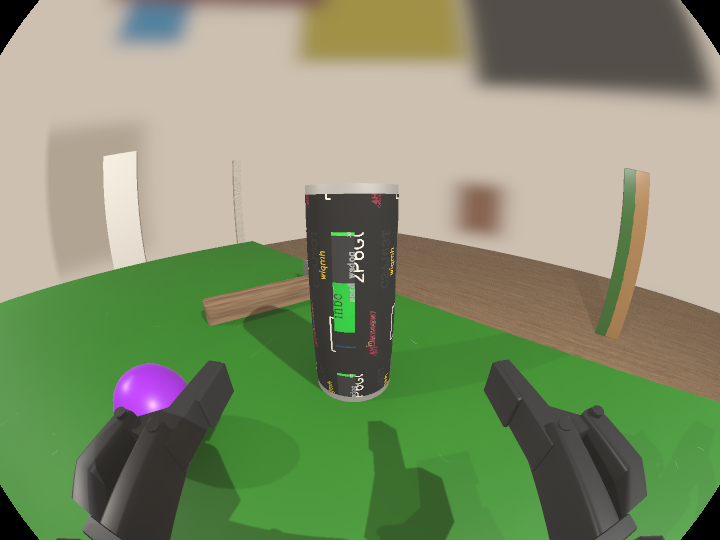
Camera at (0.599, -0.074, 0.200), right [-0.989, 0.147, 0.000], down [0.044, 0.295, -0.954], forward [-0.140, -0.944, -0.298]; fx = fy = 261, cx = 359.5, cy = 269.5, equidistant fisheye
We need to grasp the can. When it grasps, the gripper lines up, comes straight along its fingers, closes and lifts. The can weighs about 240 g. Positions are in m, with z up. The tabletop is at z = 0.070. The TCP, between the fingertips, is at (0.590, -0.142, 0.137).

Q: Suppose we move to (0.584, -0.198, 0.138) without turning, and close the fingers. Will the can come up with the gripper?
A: No
